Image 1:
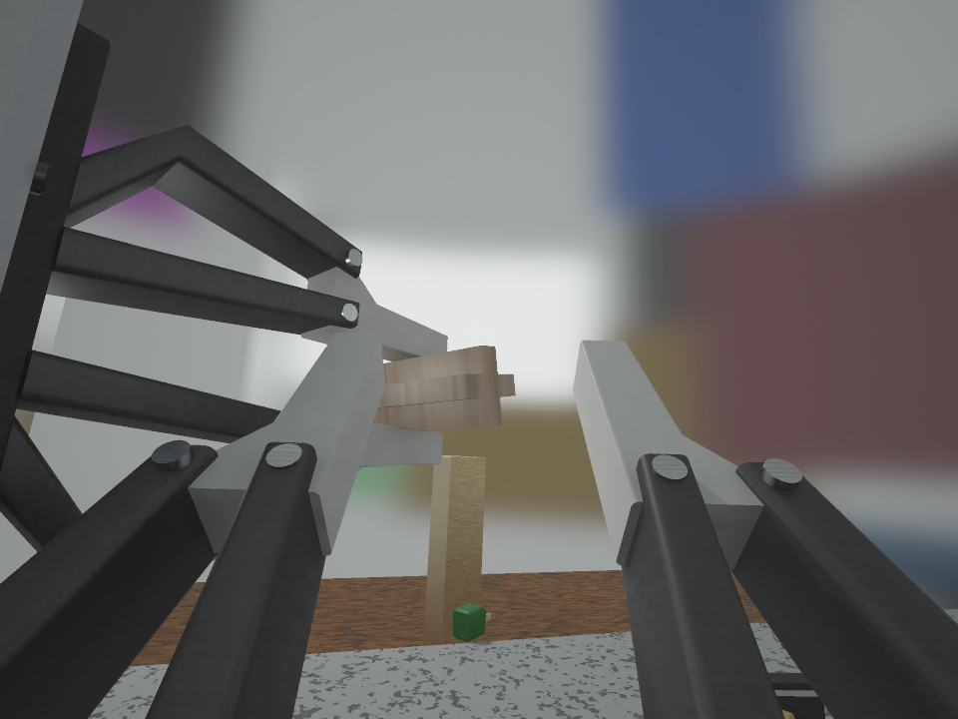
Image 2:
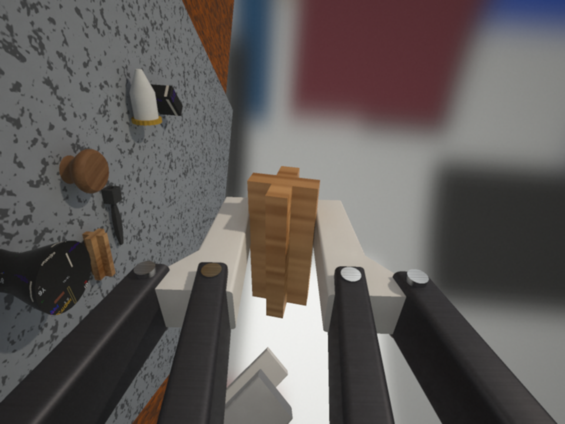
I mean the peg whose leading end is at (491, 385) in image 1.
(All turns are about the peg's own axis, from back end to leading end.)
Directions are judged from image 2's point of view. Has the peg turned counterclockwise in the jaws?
No

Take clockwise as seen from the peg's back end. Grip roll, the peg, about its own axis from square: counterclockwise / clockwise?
Clockwise

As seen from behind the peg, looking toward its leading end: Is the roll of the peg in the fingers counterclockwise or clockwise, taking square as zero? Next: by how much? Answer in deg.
Clockwise, 11°
